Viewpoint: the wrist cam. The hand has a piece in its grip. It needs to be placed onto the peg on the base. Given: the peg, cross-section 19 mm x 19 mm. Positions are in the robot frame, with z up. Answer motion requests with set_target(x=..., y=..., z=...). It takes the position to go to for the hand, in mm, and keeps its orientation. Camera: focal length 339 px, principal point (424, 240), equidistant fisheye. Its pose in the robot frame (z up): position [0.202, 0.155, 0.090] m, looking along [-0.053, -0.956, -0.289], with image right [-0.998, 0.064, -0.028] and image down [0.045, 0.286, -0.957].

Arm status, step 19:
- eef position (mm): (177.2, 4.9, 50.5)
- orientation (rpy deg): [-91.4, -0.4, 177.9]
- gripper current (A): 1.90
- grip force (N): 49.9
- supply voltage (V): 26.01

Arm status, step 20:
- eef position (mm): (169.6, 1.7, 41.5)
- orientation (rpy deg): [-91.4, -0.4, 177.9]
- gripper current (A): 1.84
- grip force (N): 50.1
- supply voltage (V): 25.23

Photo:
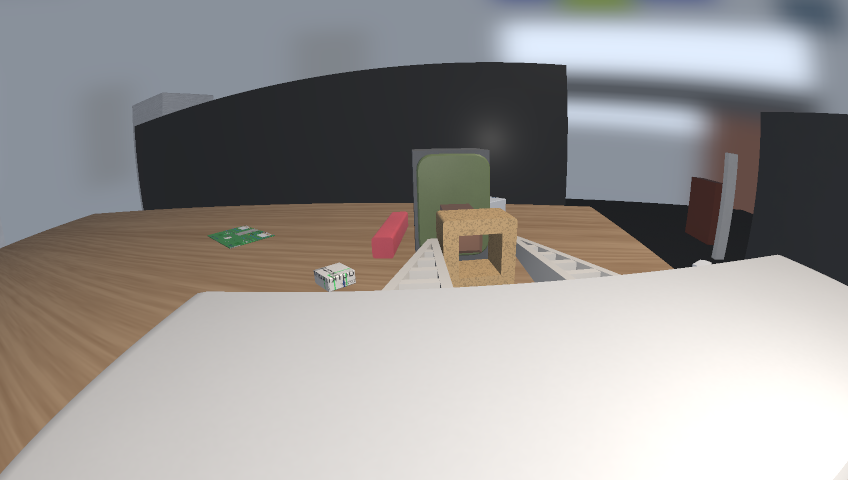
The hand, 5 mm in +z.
set_target(x=169.6, y=1.7, z=46.5)
